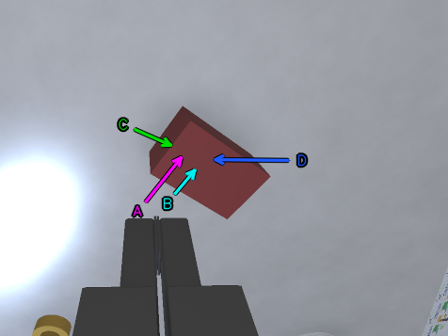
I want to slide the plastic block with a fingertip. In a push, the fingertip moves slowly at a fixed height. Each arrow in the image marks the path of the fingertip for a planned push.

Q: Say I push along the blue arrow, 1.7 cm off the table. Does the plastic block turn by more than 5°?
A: No
